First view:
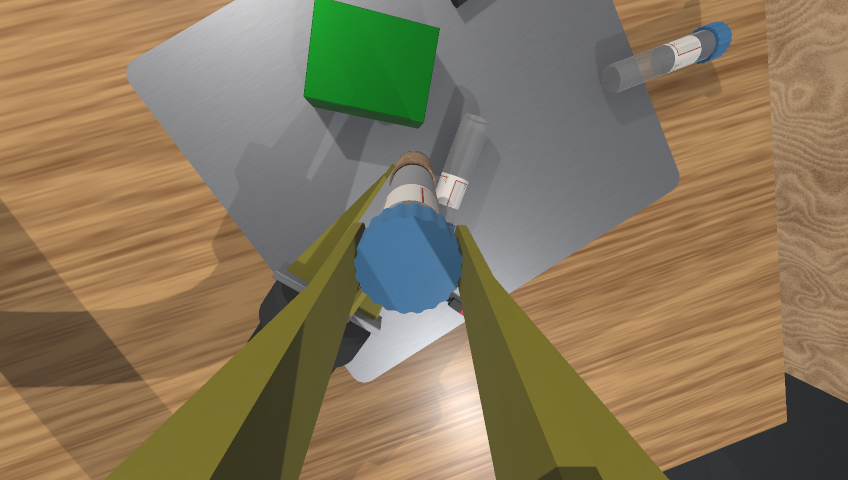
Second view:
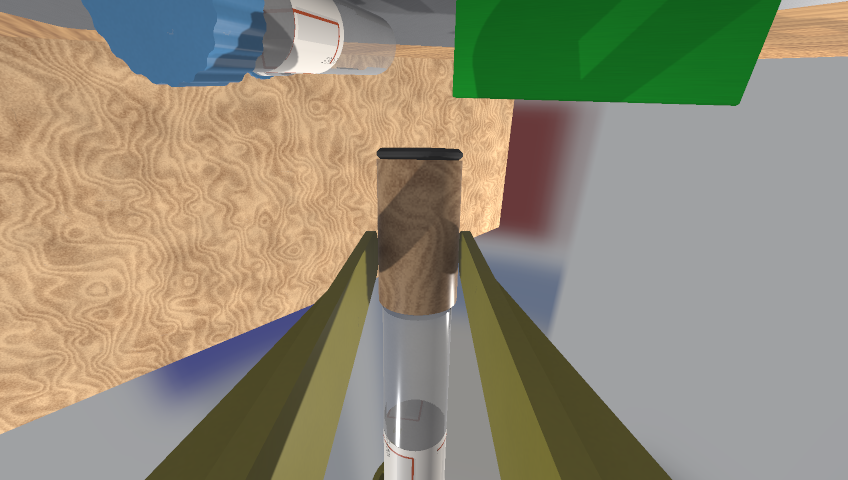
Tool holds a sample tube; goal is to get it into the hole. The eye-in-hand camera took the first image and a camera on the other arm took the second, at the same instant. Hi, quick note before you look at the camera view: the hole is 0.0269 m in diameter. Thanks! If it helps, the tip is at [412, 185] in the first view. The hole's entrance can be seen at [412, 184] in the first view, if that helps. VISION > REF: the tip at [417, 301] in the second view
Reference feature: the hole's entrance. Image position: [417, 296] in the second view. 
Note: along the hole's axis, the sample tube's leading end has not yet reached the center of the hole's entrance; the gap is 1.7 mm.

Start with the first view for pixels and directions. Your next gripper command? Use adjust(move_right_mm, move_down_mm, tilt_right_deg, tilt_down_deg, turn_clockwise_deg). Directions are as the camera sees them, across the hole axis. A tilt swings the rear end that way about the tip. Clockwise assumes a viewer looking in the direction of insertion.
adjust(-0.1, -0.2, 0, 0, 0)
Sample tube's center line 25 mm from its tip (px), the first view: [412, 195]
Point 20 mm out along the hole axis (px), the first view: [412, 192]
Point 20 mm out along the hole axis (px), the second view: [417, 344]
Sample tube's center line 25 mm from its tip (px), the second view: [416, 359]
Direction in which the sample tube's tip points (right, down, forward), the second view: [0.02, -0.97, -0.22]
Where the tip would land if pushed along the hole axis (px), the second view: [417, 296]
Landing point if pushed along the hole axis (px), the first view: [412, 184]

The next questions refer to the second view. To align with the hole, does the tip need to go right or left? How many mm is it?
0.2 mm right
